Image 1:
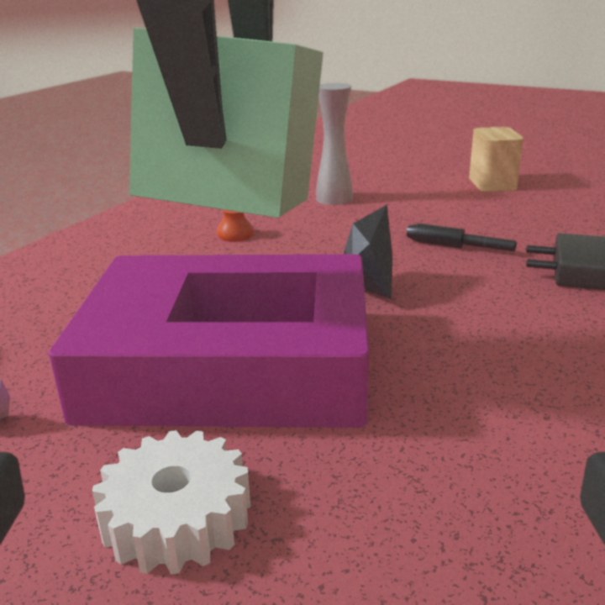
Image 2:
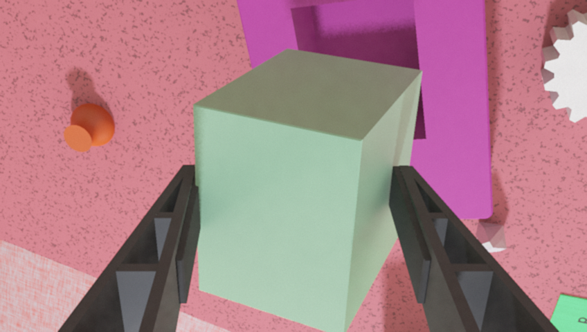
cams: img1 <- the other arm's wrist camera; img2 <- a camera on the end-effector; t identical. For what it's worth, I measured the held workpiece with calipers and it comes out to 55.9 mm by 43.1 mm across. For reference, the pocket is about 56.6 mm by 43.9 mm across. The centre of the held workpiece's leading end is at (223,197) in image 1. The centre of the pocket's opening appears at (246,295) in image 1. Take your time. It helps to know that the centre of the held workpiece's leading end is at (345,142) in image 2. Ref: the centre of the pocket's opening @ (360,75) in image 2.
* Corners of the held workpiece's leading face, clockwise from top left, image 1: (129,195), (178,181), (307,200), (279,218)
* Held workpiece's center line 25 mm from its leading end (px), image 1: (228,130)
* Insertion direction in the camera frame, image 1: [0.03, 0.88, 0.47]
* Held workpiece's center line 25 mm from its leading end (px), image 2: (316,174)
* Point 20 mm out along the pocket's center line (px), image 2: (352,97)
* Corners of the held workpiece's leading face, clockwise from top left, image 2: (287,48), (422,70), (400,232), (281,201)
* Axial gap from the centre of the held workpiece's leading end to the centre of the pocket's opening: 42 mm
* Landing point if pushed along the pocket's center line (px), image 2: (362,89)
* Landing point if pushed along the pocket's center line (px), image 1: (231,295)
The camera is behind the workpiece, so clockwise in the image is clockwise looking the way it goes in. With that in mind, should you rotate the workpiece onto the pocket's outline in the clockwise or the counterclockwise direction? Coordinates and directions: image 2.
Rotate it in the counterclockwise direction.
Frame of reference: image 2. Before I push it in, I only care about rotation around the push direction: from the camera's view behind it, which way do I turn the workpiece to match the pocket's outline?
Counterclockwise
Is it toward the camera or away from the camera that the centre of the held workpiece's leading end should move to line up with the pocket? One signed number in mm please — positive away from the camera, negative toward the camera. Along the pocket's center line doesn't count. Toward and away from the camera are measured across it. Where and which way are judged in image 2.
-5
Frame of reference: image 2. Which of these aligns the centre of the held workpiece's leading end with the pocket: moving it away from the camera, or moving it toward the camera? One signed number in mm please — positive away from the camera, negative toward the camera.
-5
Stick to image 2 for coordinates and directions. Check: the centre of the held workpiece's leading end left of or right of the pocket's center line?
Right
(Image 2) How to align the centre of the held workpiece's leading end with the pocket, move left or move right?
Left
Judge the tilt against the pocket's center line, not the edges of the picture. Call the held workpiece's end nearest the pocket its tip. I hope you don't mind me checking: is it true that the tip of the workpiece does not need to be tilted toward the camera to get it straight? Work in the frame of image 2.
No
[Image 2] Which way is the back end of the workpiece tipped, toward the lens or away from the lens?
Toward the lens
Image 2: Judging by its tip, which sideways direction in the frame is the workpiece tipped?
Right
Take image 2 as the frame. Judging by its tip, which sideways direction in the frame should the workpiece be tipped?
Left
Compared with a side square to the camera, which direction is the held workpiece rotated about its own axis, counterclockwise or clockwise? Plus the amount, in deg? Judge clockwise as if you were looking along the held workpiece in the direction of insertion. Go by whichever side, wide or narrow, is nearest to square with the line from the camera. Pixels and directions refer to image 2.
Counterclockwise, 34°
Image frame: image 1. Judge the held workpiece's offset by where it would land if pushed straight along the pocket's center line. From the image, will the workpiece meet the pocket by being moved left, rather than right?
No
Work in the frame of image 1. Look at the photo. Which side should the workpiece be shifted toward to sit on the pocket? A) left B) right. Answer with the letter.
B
